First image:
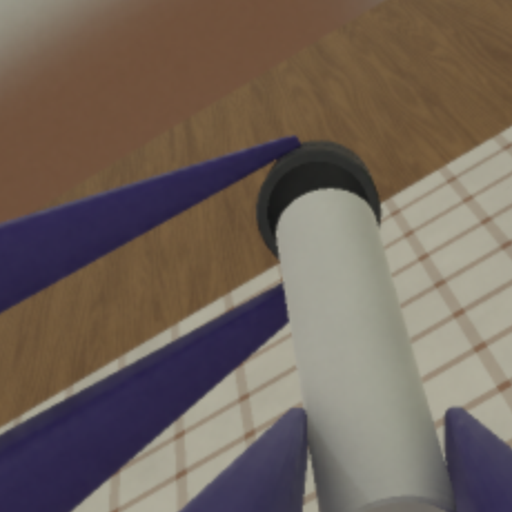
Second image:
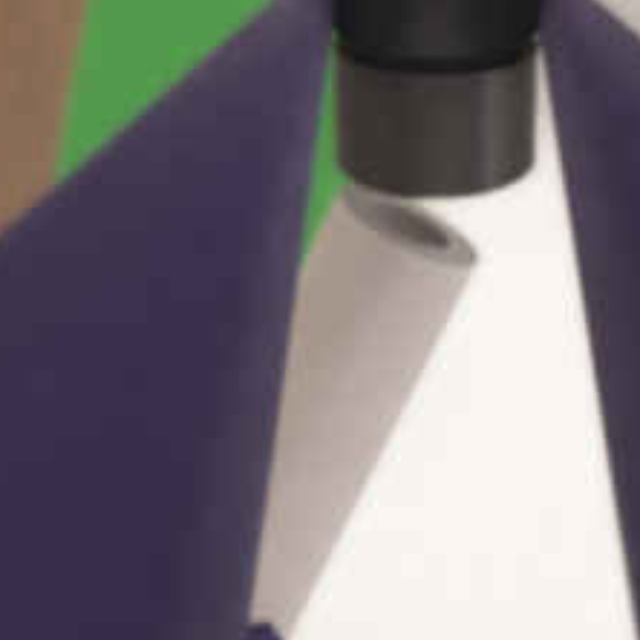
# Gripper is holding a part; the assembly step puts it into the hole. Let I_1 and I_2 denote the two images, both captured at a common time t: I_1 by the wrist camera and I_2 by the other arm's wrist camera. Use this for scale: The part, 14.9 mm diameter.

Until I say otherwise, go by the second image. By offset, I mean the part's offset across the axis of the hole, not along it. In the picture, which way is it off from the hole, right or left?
left
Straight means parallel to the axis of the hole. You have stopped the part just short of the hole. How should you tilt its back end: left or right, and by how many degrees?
Right, 25.5°
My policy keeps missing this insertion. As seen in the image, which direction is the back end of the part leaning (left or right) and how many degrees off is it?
Left, 25.5 degrees
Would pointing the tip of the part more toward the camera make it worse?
No
